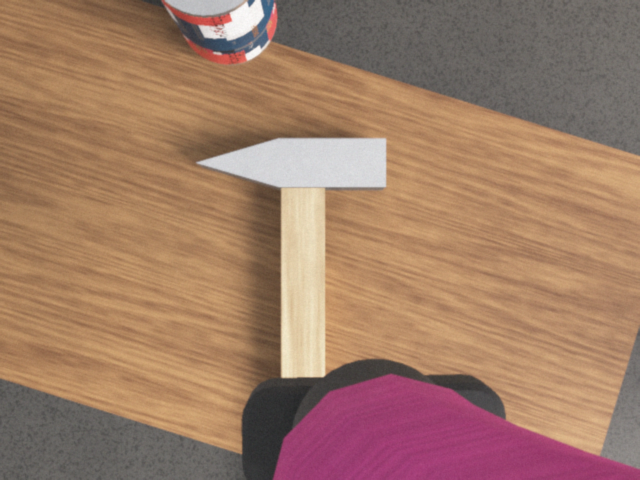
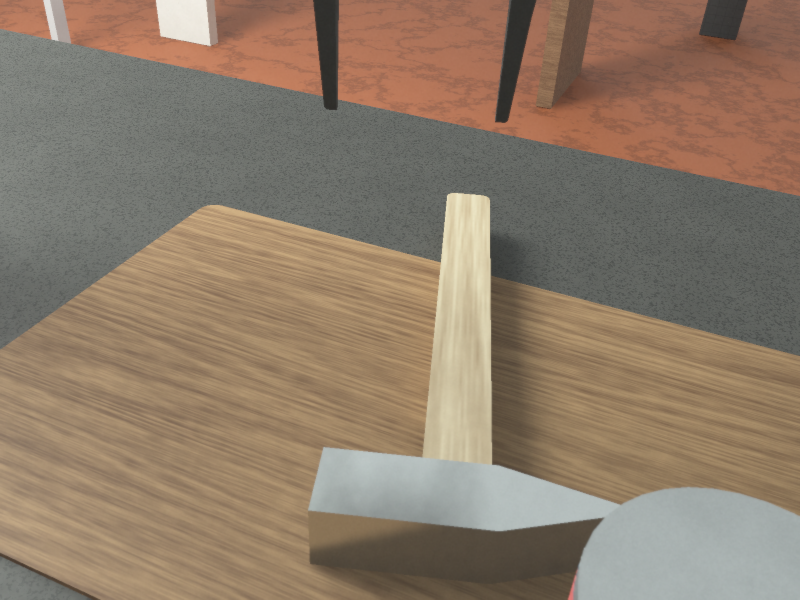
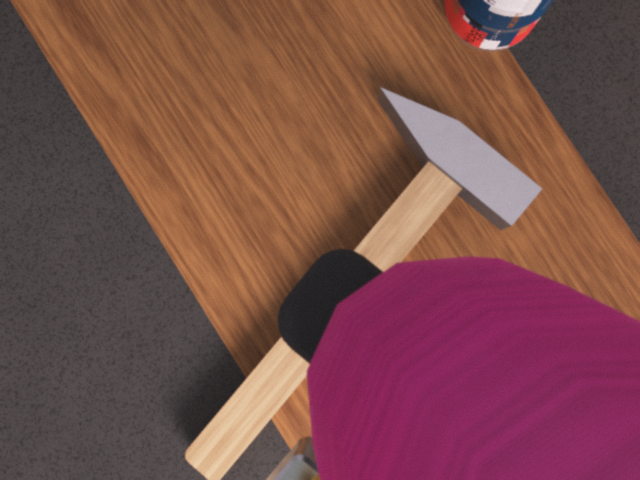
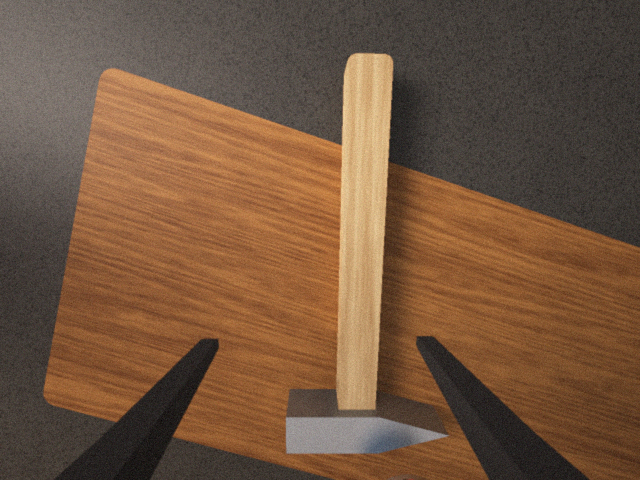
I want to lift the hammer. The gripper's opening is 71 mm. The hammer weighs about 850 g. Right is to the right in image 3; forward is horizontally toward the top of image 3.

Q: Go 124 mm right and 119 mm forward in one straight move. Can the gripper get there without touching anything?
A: Yes.
